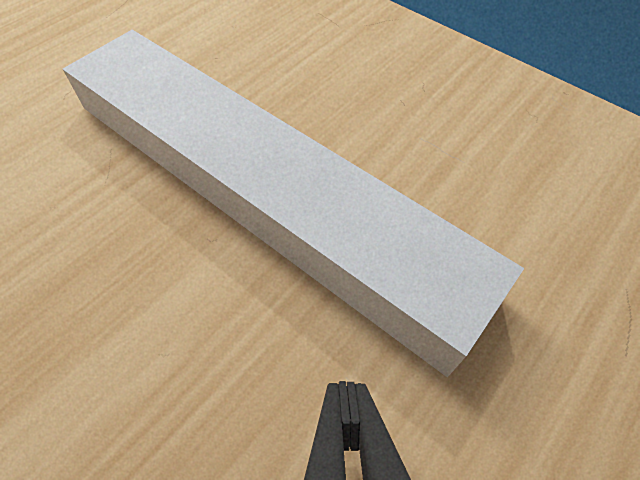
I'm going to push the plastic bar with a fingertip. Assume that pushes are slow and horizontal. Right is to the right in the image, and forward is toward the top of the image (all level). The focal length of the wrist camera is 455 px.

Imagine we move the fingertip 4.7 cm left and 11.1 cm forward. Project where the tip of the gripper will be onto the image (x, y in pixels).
(235, 145)

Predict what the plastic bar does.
It slides along with almost no turn.
